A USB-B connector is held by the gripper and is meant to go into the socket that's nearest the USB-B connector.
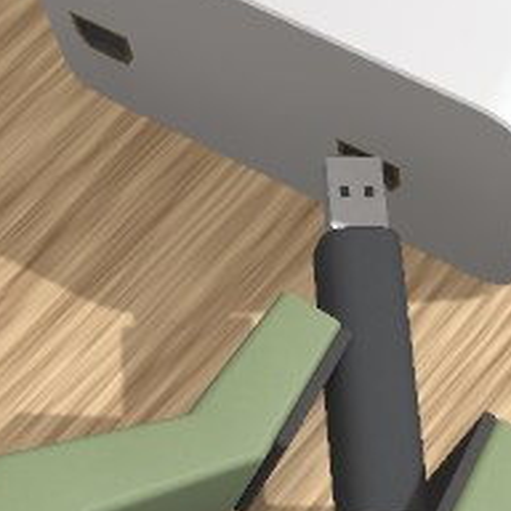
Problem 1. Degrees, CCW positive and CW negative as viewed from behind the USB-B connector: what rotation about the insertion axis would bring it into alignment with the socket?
14°

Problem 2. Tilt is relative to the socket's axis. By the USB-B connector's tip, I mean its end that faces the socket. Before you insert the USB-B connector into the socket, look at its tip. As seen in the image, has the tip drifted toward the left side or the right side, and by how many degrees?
The left side, 33 degrees

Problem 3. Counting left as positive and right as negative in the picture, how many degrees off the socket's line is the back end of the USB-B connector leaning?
-33°

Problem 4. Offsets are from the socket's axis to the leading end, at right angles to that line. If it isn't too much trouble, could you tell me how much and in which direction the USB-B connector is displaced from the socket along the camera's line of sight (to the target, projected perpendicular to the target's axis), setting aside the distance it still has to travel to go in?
3 mm toward the camera

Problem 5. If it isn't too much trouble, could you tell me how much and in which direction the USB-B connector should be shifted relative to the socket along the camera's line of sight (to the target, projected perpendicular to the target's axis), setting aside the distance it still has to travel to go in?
3 mm away from the camera

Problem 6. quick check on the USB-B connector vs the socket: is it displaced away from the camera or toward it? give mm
toward the camera, 3 mm

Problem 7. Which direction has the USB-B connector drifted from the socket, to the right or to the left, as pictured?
It has drifted to the left.

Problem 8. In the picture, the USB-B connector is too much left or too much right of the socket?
Too much left
